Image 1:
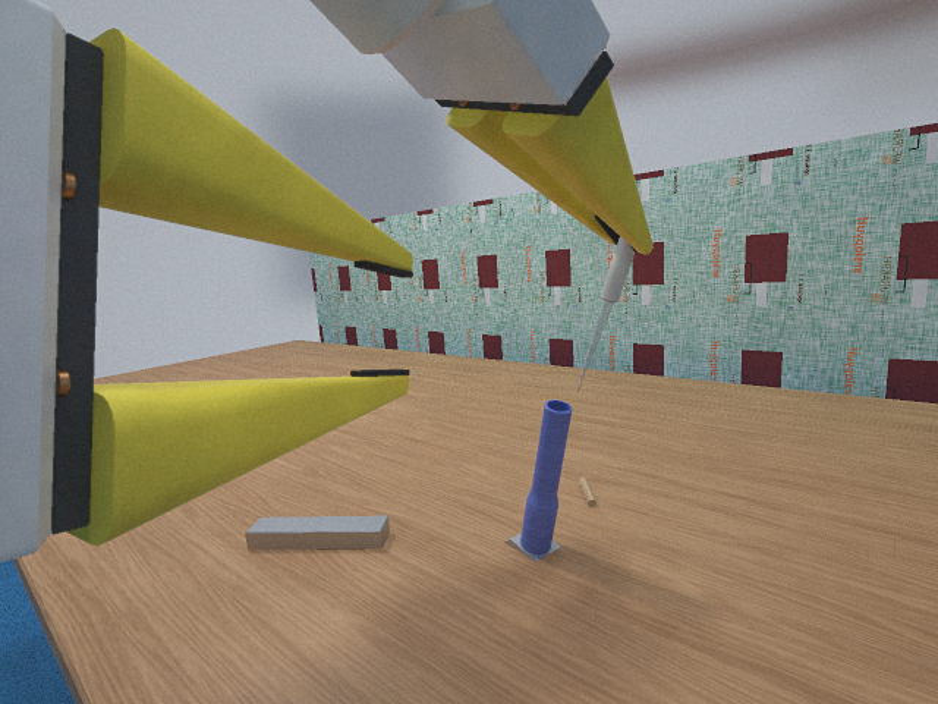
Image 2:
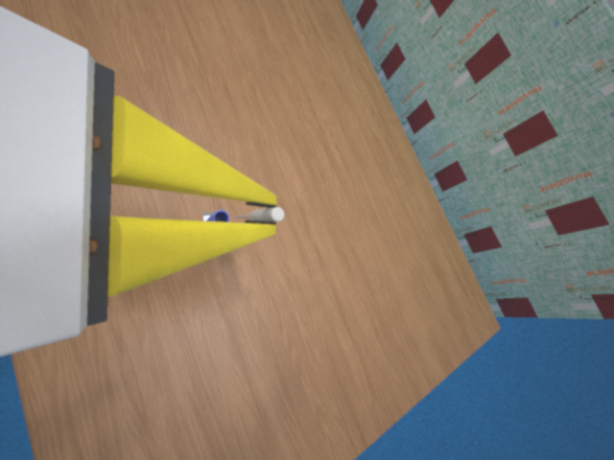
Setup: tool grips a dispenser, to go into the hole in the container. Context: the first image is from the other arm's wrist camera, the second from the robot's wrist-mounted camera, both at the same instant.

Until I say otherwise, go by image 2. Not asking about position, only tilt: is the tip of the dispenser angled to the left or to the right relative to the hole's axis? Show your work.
Tip at [235, 217]
50 mm back along its center line: [254, 216]
If it were straight, that would be at [246, 212]
The difference has a component of 8.5 px to the right
At about 1.25 px/mm, that's 8.5 / 1.25 = 6.8 mm
Its back end leans asin(6.8 / 50) = 8° that way, so its tip points to the left
=> left
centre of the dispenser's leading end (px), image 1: [577, 391]
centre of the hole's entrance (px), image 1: [558, 406]
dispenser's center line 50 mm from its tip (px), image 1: [606, 306]
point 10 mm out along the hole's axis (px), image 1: [561, 389]
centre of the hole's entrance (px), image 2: [221, 217]
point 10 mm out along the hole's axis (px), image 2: [222, 216]
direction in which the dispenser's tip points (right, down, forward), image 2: [-0.53, -0.02, 0.85]
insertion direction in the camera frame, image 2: [-0.41, 0.04, 0.91]
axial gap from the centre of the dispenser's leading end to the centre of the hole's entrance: 6.0 mm
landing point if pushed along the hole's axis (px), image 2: [234, 217]
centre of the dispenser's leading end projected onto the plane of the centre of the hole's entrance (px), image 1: [575, 401]

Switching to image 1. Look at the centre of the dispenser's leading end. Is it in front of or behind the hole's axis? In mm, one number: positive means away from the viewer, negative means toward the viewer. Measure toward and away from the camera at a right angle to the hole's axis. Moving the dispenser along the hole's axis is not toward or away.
9.5

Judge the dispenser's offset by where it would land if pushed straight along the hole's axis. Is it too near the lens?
No
